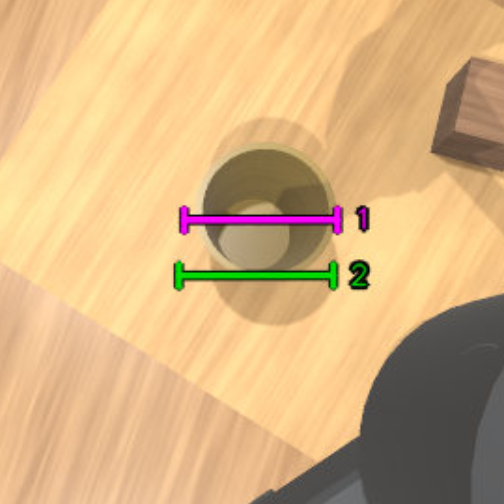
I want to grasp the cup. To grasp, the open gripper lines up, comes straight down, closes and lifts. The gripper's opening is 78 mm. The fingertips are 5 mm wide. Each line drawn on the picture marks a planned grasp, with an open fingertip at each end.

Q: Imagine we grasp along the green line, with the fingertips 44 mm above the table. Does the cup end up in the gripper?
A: No
